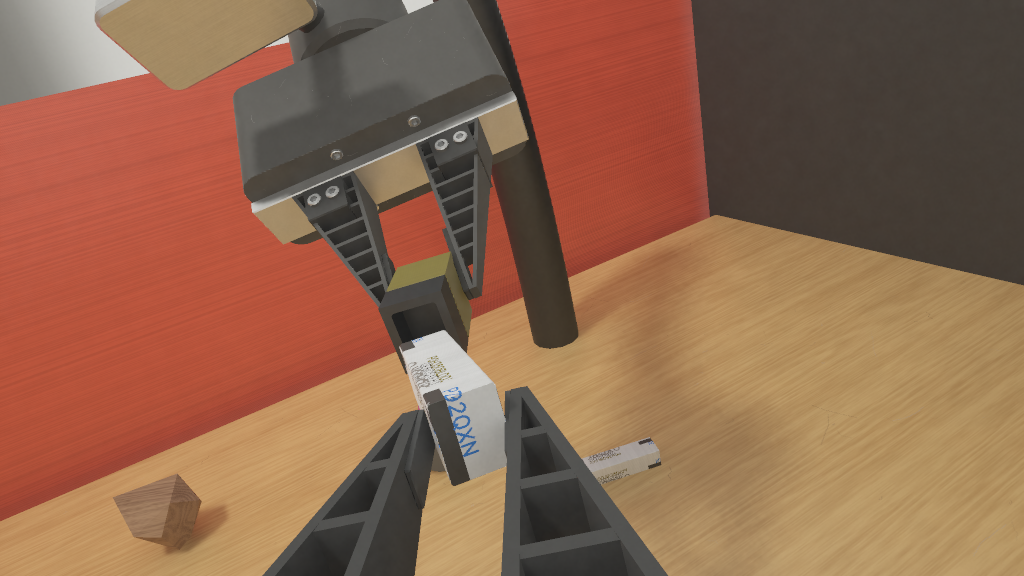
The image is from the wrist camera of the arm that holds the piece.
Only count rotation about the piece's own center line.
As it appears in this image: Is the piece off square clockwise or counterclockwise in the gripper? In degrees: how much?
Counterclockwise, 2 deg
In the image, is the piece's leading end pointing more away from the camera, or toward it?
Away
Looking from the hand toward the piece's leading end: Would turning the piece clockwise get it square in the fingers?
Yes
